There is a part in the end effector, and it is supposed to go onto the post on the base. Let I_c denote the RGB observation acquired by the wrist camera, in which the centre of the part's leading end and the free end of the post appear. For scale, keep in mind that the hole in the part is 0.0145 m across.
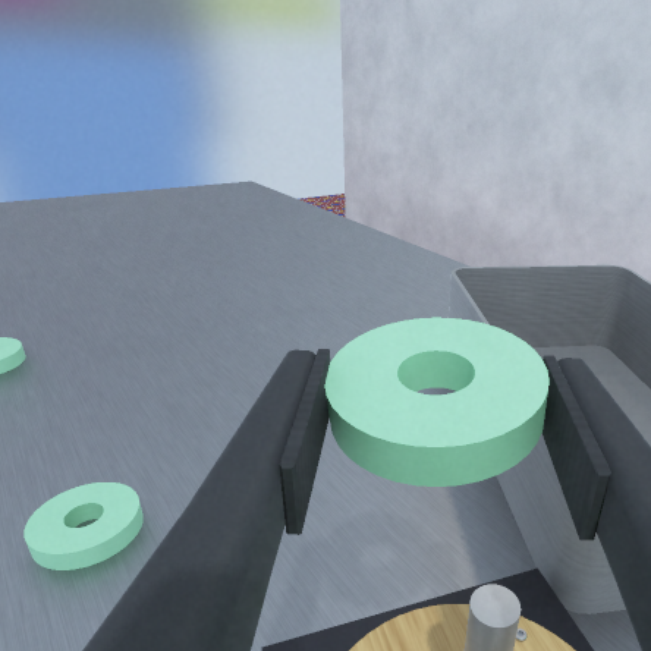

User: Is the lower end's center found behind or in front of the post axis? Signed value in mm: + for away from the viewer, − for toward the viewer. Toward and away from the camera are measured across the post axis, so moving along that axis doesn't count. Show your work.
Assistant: Lower end at (436, 409), post at (495, 605)
Gap along the axis ≈ 46.9 mm
Pushed straight on, it lands at (425, 577)
Its miss has a component of 17.3 px away from the viewer
Scale that way ≈ 3.59 px/mm
Offset = 17.3 / 3.59 = 4.8 mm
Answer: 4.8
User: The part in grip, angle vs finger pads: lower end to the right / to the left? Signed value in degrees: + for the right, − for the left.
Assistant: 4
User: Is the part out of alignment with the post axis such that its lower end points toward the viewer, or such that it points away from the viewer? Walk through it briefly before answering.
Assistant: Lower end at (436, 409)
10 mm back along its center line: (436, 367)
If it were straight, that would be at (439, 364)
The difference has a component of 2.8 px toward the viewer
At about 2.58 px/mm, that's 2.8 / 2.58 = 1.1 mm
Its top leans asin(1.1 / 10) = 6° that way, so its lower end points away from the viewer
Answer: Away
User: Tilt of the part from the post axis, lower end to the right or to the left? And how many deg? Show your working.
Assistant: Lower end at (436, 409)
10 mm back along its center line: (436, 367)
If it were straight, that would be at (439, 364)
The difference has a component of 2.6 px to the left
At about 5.35 px/mm, that's 2.6 / 5.35 = 0.5 mm
Its top leans asin(0.5 / 10) = 3° that way, so its lower end points to the right
Answer: 3° right
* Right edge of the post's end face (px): (520, 609)
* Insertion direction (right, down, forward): [-0.04, 0.88, 0.47]
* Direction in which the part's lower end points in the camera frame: [0.02, 0.83, 0.56]
